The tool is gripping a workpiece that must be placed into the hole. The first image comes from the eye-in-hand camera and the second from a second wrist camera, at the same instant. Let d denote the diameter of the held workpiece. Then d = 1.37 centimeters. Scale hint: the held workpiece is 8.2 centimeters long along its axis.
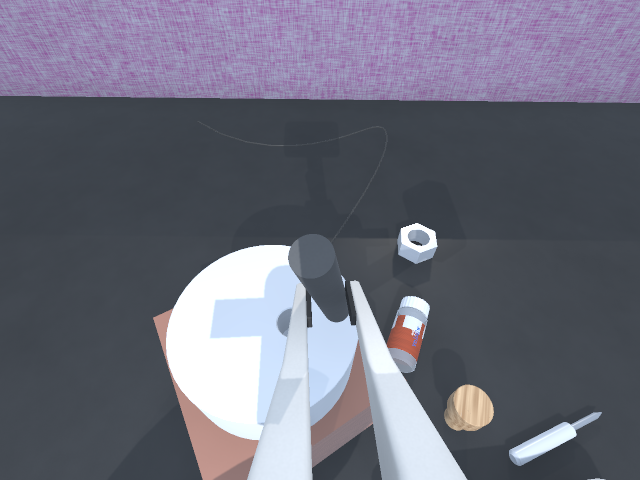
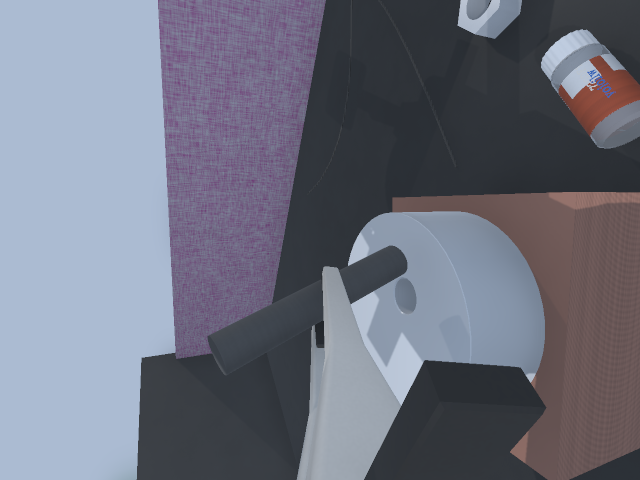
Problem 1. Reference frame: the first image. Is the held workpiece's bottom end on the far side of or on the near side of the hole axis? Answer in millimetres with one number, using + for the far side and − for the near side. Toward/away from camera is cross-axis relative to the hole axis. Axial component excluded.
0.2
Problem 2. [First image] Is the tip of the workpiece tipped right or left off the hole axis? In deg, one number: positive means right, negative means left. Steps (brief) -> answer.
Tip at [336, 308]
50 mm back along its center line: [324, 284]
If it were straight, that would be at [342, 247]
The difference has a component of 19.1 px left
At about 2.56 px/mm, that's 19.1 / 2.56 = 7.5 mm
Its tail end leans asin(7.5 / 50) = 9° that way, so its tip points right
Answer: 9
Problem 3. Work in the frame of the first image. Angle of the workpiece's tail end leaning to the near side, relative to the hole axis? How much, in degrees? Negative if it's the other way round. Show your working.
If it were straight, the workpiece would be seen about 29° from end-on
It's seen about 12° from end-on
Its tail end leans 29 - 12 = 17° to the near side, so its tip points to the far side
Answer: 17
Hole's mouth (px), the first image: [292, 321]
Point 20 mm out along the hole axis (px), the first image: [290, 303]
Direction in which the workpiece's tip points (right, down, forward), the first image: [0.14, 0.38, 0.91]
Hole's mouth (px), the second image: [404, 296]
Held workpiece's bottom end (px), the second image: [395, 260]
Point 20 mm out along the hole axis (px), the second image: [368, 300]
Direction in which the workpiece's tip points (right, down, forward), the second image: [0.80, -0.34, 0.49]
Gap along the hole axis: 13.7 mm
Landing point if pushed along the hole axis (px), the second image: [420, 258]
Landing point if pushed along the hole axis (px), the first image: [335, 321]
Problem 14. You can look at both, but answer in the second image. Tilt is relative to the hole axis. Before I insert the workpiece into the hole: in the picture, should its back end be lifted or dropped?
Lifted
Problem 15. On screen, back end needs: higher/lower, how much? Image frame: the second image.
Higher, 19°
